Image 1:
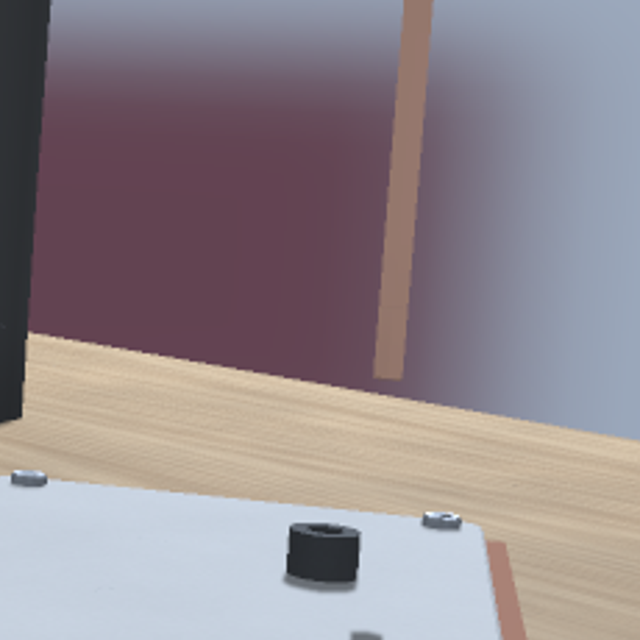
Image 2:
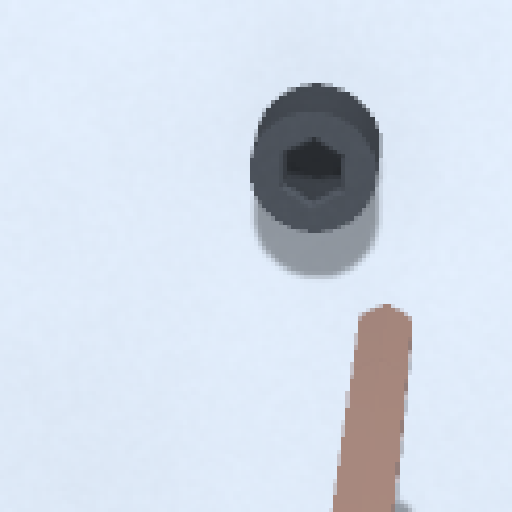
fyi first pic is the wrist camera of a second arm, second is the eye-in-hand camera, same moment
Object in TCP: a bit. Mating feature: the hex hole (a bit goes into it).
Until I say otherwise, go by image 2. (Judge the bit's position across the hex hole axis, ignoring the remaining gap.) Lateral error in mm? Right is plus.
6 mm
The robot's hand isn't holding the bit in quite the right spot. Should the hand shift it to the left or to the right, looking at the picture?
It should shift it to the left.
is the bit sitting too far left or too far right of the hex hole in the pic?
too far right
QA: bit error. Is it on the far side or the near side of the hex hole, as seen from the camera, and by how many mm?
Far side, 2 mm
